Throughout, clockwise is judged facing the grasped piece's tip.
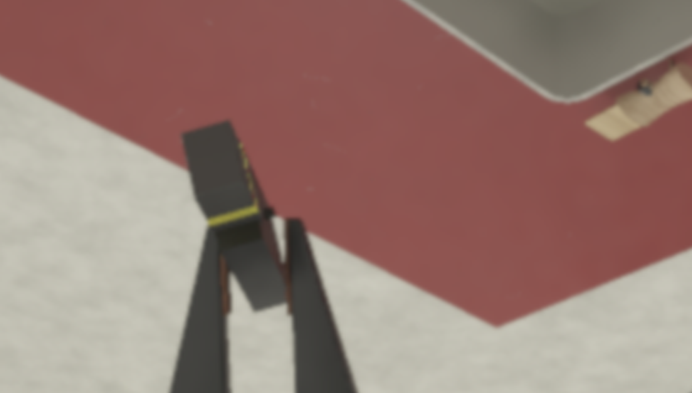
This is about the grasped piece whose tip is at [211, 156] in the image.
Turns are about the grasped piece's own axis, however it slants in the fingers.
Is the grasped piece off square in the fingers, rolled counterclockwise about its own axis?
Yes
